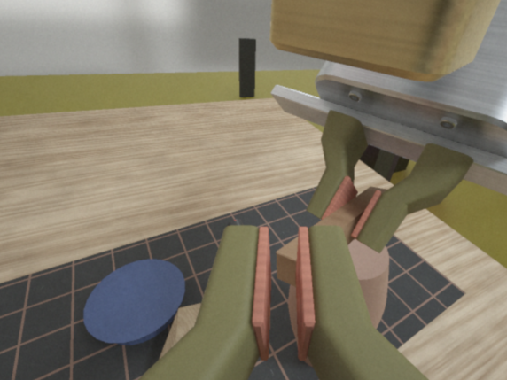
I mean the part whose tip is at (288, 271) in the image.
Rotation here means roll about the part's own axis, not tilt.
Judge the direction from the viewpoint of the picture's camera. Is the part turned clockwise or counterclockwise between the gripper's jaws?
counterclockwise
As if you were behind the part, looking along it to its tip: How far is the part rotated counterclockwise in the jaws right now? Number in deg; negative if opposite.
-16
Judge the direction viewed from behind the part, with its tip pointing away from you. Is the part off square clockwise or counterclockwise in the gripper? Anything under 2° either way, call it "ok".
clockwise
